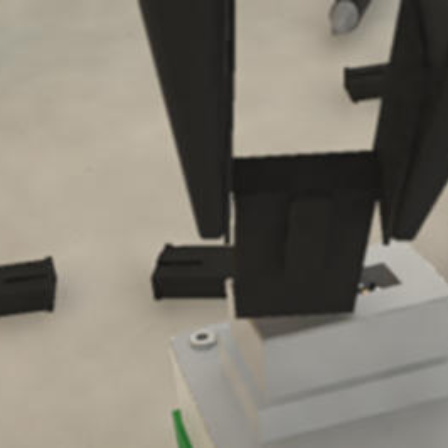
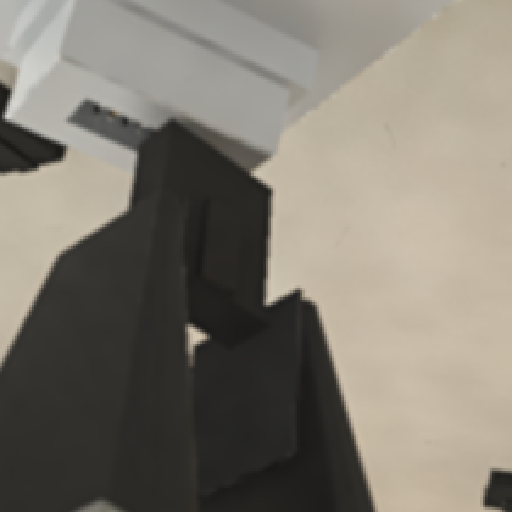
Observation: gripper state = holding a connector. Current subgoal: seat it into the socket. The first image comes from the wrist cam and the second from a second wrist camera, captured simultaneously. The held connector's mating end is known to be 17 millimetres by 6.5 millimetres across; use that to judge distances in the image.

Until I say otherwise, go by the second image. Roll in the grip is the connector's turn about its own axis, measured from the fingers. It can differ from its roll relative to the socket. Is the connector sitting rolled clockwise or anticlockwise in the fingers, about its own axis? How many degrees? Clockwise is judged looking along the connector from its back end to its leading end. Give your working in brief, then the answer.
Across its leading end, its midline runs from [155, 129] to [255, 199]
Square in the fingers, that would run from [159, 126] to [252, 202]
So it's rolled about 5° anticlockwise
Answer: anticlockwise, 5 degrees
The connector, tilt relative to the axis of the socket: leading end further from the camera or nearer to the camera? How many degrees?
further, 17 degrees
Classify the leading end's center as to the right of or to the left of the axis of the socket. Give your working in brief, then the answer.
Leading end at [207, 165], socket at [139, 138]
Gap along the axis ≈ 1.7 mm
Pushed straight in, it lands at [209, 154]
Its miss has a component of 72.3 px to the right
Scale that way ≈ 7.92 px/mm
Offset = 72.3 / 7.92 = 9.1 mm
Answer: right
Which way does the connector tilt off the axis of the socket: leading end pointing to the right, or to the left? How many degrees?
left, 4 degrees
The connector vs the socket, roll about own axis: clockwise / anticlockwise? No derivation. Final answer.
clockwise
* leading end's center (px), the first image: [291, 300]
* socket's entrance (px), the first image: [337, 286]
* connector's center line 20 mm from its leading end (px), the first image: [304, 191]
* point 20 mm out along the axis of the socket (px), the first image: [336, 155]
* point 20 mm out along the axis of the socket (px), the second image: [101, 277]
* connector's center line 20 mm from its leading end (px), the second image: [194, 282]
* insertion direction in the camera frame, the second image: [0.15, -0.89, 0.43]
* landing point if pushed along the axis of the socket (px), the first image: [292, 310]
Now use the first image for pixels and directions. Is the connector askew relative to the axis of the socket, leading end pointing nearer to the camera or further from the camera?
further
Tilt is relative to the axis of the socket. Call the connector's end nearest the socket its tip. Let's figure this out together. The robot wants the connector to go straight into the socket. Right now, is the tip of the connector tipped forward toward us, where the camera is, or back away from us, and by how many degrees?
Back away from us, 17 degrees.
